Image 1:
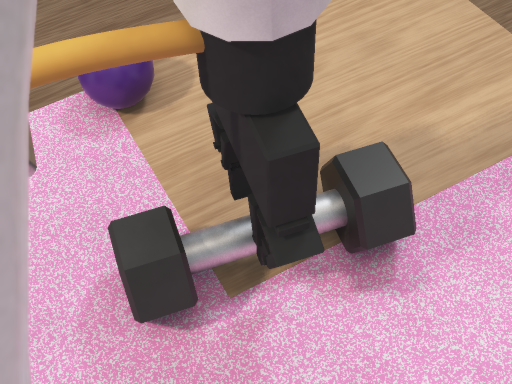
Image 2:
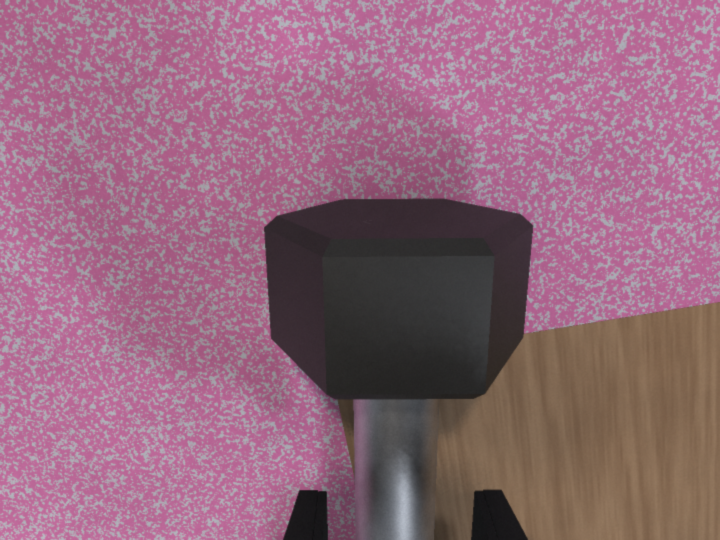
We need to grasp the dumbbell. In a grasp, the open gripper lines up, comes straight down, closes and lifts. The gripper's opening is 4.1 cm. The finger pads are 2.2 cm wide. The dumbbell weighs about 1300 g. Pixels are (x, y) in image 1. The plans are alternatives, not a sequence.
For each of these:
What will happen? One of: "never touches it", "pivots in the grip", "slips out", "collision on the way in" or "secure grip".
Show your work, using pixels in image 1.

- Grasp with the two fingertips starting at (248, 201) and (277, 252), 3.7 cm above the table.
Way in: clear.
The fingers overlap it by 0.5 cm from their tips.
They meet a corner or a slope.
That's too steep for friction to hold.
Answer: slips out

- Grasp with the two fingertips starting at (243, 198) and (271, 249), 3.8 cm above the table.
Way in: clear.
The fingers overlap it by 0.4 cm from their tips.
They meet a corner or a slope.
That's too steep for friction to hold.
Answer: slips out
